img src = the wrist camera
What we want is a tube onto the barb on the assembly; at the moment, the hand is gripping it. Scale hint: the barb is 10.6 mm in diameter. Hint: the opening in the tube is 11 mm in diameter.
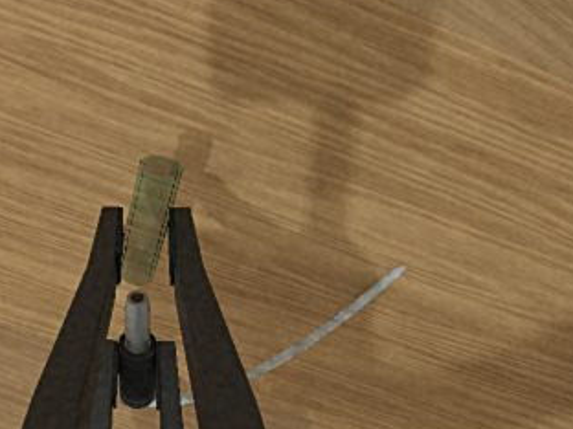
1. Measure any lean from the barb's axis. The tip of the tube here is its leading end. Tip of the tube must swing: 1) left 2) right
2
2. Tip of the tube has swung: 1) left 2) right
1
